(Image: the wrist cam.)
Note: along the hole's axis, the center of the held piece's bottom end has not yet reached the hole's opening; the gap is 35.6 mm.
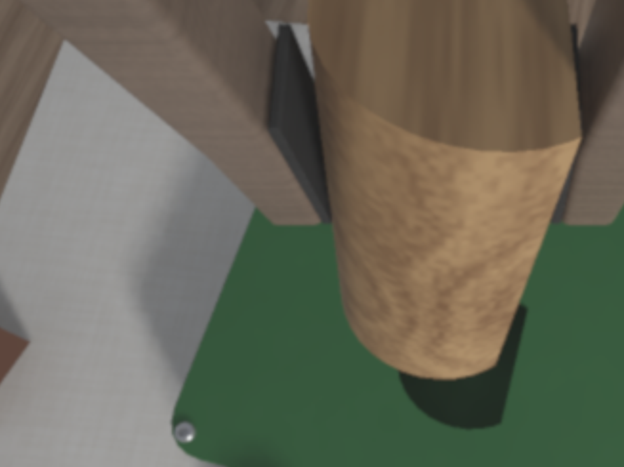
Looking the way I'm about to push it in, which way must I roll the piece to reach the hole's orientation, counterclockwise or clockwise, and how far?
Clockwise, 13°.
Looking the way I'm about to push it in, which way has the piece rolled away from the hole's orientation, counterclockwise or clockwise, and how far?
Counterclockwise, 13°.
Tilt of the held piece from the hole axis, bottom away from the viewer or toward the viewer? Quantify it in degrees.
7° toward
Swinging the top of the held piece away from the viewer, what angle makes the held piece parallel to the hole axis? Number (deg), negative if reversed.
-7
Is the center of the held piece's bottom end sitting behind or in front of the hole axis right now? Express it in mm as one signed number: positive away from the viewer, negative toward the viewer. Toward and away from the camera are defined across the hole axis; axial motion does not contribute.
2.4
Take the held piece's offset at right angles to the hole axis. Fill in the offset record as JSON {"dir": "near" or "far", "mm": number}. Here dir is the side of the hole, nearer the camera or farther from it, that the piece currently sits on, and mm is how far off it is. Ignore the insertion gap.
{"dir": "far", "mm": 2.4}
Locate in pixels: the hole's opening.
(472, 354)
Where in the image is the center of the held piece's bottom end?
(439, 290)
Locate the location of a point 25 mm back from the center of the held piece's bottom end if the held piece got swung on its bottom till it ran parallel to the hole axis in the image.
(428, 227)
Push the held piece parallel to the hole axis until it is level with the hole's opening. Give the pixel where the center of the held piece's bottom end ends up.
(449, 348)
